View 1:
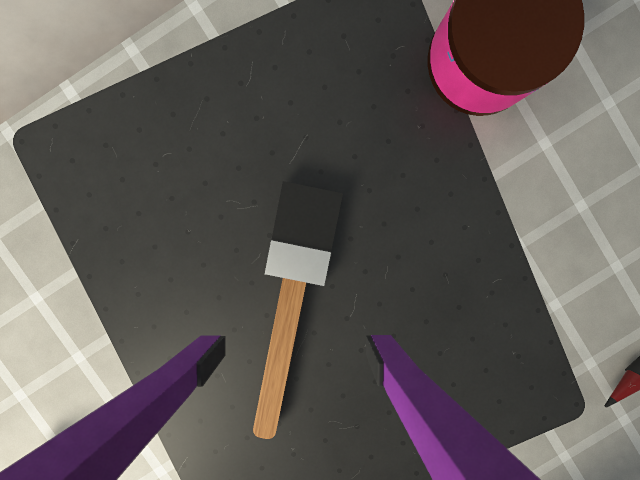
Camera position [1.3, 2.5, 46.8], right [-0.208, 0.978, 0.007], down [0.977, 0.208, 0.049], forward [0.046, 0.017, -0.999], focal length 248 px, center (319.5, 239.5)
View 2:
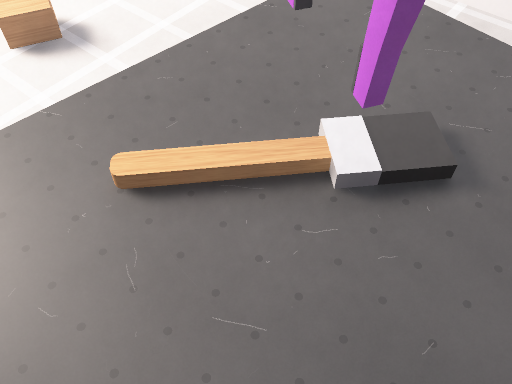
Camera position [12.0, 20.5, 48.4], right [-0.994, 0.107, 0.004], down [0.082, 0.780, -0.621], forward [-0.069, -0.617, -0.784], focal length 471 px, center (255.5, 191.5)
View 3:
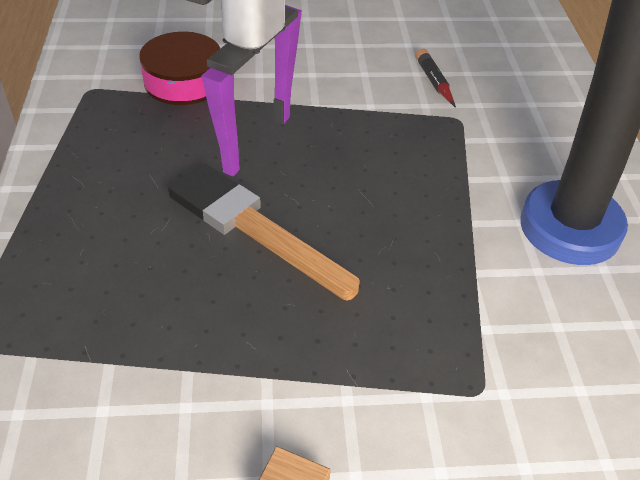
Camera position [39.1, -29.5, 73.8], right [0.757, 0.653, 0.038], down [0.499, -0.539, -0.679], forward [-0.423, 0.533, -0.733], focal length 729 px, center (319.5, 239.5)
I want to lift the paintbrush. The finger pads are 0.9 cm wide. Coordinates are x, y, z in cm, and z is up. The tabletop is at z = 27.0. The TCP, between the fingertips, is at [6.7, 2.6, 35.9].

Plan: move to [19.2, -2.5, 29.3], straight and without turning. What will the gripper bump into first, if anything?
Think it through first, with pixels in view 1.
Path of the gripper's tip: [296, 345] to [201, 450]
Height above the table: 8.9 cm to 2.3 cm
Nothing is in the way.
Answer: Nothing

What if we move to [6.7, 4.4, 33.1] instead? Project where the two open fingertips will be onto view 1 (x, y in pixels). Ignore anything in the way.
[276, 328] and [387, 328]

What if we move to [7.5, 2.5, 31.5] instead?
[247, 323] and [347, 323]
